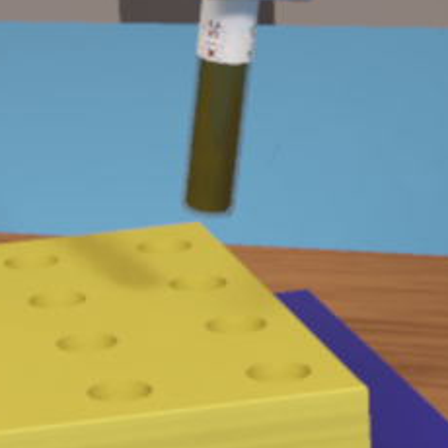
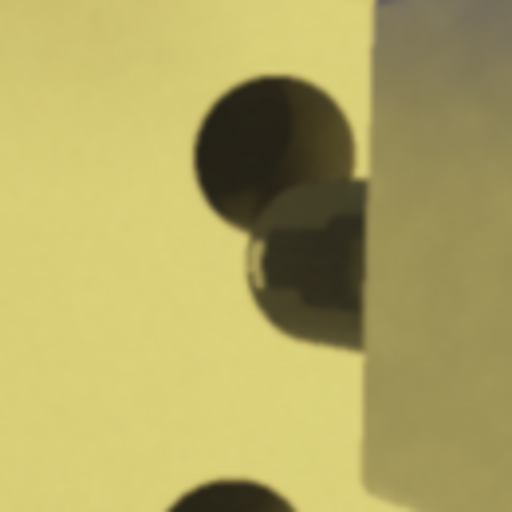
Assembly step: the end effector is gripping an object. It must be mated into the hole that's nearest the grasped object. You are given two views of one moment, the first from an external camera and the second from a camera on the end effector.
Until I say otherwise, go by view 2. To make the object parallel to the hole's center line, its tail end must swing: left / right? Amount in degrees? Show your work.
Tip at [322, 263]
10 mm back along its center line: [368, 265]
If it were straight, that would be at [351, 286]
The difference has a component of 17.3 px right
At about 15.76 px/mm, that's 17.3 / 15.76 = 1.1 mm
Its tail end leans asin(1.1 / 10) = 6° that way, so its tip points left
So: Left, 6 degrees

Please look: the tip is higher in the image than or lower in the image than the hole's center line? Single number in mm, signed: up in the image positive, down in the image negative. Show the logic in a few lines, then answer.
Tip at [322, 263], hole at [275, 157]
Gap along the axis ≈ 25.1 mm
Pushed straight in, it lands at [263, 215]
Its miss has a component of 58.5 px down in the image
Scale that way ≈ 12.9 px/mm
Offset = 58.5 / 12.9 = 4.5 mm
So: -4.5

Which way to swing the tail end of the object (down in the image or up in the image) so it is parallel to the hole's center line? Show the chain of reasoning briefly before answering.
Tip at [322, 263]
10 mm back along its center line: [368, 265]
If it were straight, that would be at [351, 286]
The difference has a component of 19.9 px up in the image
At about 15.88 px/mm, that's 19.9 / 15.88 = 1.3 mm
Its tail end leans asin(1.3 / 10) = 7° that way, so its tip points down in the image
So: Down
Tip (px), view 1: [207, 210]
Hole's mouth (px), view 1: [235, 324]
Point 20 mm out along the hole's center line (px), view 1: [230, 232]
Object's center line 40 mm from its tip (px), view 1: [228, 22]
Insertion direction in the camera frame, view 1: [0.08, 0.98, 0.20]
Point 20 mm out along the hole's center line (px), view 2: [322, 186]
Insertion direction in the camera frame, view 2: [-0.18, -0.13, 0.98]
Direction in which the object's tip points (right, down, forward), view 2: [-0.28, 0.00, 0.96]
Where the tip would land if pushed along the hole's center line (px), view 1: [213, 326]

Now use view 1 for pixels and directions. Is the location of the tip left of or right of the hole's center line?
Left

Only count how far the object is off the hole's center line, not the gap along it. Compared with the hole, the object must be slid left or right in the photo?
Right

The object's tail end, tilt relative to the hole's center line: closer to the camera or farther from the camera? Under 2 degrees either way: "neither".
Closer
